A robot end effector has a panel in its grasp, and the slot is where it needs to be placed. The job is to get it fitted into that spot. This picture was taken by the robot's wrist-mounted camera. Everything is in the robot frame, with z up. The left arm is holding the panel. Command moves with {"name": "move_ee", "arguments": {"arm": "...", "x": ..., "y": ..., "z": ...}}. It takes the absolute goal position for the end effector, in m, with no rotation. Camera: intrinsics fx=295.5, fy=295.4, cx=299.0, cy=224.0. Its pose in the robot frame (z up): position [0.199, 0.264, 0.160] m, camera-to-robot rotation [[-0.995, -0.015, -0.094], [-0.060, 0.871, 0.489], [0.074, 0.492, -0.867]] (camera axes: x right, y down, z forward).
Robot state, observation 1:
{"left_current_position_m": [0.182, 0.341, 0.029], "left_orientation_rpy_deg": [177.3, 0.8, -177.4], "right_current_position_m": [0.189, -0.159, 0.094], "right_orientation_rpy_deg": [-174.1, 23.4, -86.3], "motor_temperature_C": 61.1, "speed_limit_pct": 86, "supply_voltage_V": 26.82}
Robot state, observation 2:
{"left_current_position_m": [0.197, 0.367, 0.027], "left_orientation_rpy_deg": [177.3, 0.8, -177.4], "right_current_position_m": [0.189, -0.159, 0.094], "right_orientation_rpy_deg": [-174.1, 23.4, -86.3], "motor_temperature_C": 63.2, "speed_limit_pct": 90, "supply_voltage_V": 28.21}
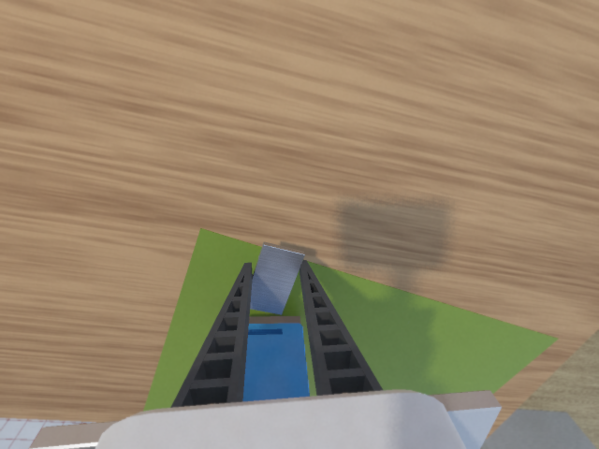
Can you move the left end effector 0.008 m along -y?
{"name": "move_ee", "arguments": {"arm": "left", "x": 0.197, "y": 0.359, "z": 0.027}}
